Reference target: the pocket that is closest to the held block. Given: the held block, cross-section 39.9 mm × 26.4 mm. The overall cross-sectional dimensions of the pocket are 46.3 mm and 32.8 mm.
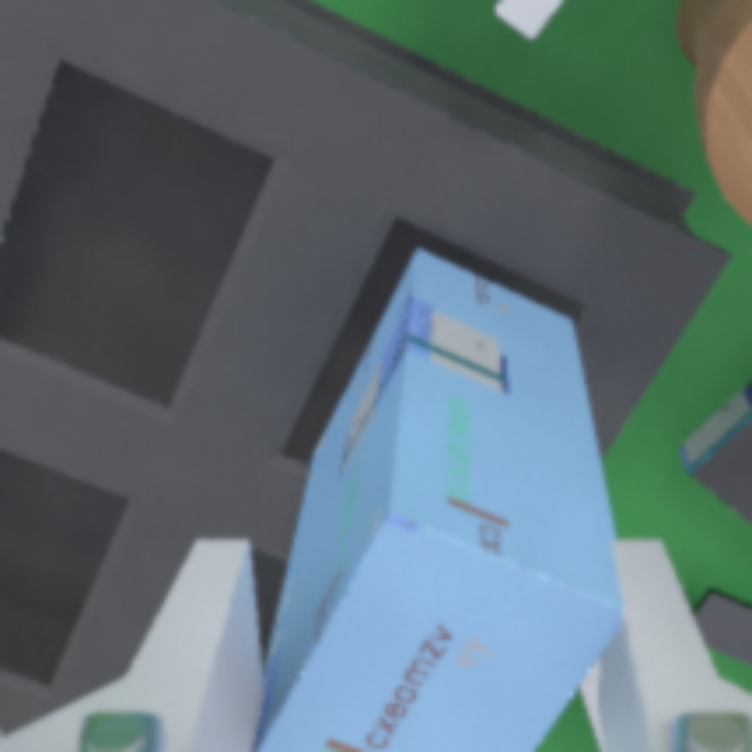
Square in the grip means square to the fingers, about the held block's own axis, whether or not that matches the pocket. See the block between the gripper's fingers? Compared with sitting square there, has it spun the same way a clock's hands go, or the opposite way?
It has spun the same way as a clock's hands, by 26°.
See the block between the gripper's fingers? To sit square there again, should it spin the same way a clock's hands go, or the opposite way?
It should spin the opposite way to a clock's hands, by 26°.
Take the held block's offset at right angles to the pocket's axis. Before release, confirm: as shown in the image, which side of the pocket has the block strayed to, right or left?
Right
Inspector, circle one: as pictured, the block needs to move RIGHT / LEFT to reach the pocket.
Left
